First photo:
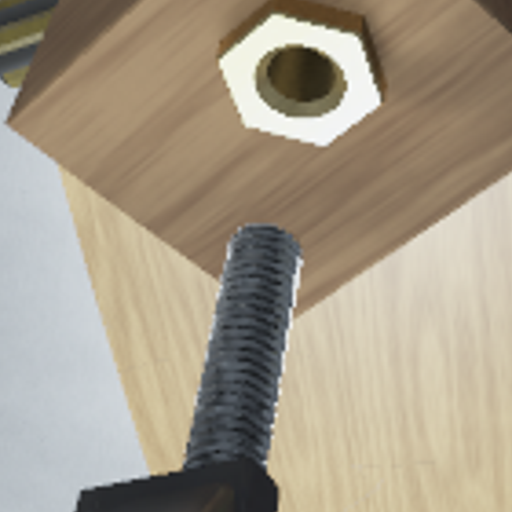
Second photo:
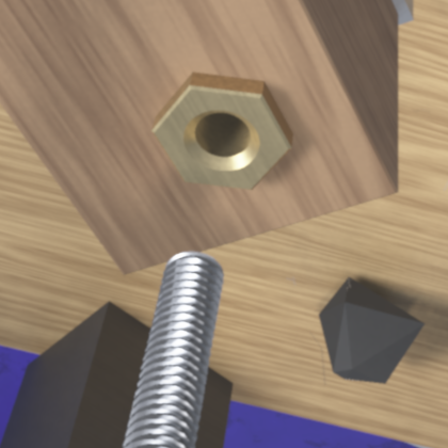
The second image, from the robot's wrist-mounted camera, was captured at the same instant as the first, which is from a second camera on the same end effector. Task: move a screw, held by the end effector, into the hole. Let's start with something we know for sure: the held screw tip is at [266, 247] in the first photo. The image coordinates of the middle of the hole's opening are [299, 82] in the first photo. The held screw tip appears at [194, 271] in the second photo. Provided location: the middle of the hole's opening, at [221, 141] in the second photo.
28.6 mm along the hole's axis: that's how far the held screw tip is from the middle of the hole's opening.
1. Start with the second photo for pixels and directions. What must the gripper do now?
It's lined up and straight, so push it straight in.
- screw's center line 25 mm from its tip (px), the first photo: [231, 430]
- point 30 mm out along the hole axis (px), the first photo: [264, 256]
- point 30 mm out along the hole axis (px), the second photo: [193, 278]
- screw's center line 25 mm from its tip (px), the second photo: [164, 423]
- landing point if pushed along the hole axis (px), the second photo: [221, 141]
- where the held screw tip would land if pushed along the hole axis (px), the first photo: [300, 82]
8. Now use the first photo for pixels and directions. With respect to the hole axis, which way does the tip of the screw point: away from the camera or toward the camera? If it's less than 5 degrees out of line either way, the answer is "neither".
neither
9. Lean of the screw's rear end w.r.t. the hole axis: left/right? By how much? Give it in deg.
right, 0.1 degrees
